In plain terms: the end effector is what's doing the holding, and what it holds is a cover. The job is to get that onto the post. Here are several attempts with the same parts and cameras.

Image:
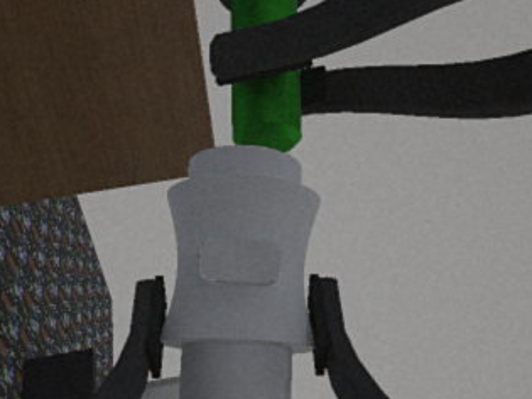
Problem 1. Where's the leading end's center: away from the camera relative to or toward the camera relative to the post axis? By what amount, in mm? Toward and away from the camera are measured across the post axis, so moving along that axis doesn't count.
Toward, 0.9 mm
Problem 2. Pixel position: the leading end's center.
(245, 166)
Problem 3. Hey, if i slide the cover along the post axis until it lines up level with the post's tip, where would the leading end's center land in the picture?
(244, 144)
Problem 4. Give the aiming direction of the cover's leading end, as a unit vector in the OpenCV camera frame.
[0.04, -0.99, 0.15]

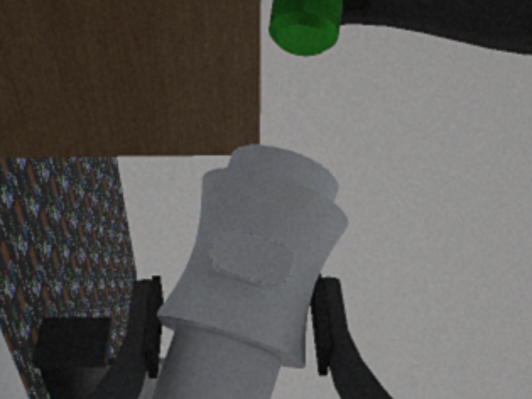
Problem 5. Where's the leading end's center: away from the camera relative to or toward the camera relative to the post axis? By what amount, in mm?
Away, 6.8 mm
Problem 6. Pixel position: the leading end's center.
(284, 172)
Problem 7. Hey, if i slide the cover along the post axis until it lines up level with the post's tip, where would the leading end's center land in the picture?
(300, 56)
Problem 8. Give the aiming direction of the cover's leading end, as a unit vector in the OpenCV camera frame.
[0.30, -0.94, 0.18]
